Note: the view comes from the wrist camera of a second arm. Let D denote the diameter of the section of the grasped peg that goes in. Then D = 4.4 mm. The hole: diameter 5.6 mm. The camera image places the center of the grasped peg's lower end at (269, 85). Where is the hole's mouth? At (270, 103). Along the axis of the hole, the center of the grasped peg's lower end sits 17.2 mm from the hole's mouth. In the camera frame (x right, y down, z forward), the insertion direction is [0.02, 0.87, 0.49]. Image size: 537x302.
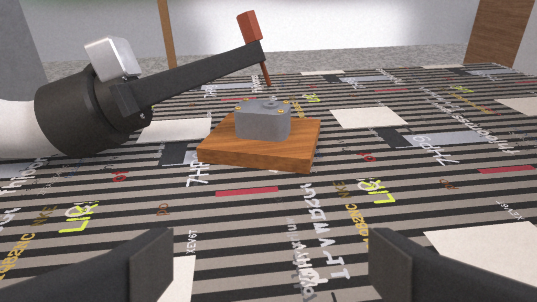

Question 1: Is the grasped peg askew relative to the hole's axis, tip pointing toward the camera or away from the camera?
toward

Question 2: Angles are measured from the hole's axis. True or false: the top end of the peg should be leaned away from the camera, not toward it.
False

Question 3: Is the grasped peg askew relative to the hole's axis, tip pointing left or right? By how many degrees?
18.0° right

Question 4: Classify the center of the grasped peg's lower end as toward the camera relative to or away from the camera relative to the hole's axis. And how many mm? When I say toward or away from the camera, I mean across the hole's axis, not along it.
Unclear from this view: somewhere between 7.0 mm toward and 5.0 mm away. I'd look again from closer, or from another side.

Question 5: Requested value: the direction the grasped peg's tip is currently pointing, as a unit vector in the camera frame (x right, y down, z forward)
[0.33, 0.90, 0.28]

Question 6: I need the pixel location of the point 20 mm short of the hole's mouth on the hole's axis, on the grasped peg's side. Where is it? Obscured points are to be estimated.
(270, 82)

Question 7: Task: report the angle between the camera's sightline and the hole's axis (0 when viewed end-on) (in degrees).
69.9

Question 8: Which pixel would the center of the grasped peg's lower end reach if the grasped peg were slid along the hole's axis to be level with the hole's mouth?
(270, 103)

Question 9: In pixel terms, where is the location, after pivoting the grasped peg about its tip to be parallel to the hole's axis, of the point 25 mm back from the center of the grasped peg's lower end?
(269, 58)
